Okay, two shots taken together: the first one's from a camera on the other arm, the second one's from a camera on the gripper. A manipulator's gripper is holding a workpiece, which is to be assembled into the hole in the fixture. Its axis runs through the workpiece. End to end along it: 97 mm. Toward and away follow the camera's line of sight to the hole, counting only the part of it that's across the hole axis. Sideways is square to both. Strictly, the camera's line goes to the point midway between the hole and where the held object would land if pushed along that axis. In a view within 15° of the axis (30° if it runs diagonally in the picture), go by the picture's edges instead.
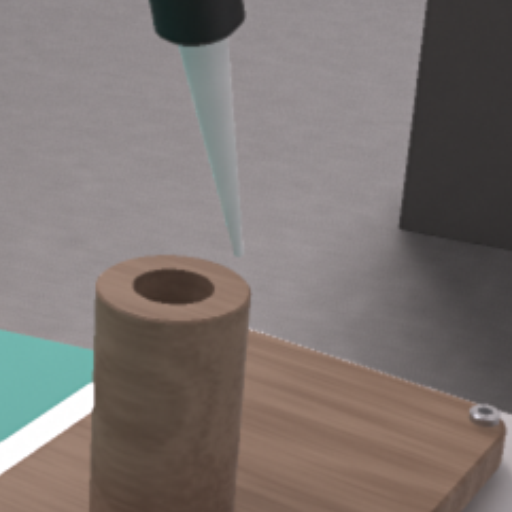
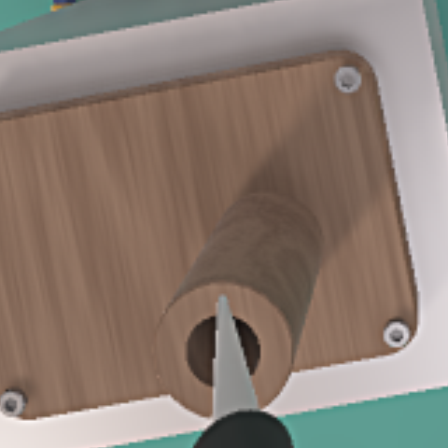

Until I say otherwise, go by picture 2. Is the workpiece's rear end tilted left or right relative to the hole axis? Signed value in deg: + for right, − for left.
16
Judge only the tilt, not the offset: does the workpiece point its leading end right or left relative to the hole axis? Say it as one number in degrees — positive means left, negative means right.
16
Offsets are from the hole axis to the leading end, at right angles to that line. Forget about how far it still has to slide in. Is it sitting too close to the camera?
Yes
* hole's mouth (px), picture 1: (173, 286)
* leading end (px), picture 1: (238, 254)
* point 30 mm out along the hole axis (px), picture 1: (183, 107)
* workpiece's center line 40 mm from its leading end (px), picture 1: (198, 14)
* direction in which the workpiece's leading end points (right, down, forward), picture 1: [0.13, 0.78, 0.61]
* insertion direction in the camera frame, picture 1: [-0.07, 0.90, 0.43]
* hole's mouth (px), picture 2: (223, 351)
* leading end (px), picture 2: (222, 299)
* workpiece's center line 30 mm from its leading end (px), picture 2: (235, 413)
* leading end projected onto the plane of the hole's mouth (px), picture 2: (238, 265)
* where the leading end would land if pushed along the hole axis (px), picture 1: (233, 324)
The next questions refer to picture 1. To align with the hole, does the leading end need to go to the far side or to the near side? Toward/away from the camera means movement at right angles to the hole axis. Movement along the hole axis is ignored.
far side
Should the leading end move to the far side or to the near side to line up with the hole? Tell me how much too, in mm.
far side, 12 mm
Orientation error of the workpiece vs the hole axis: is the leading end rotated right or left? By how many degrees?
right, 11°
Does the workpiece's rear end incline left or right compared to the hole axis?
left
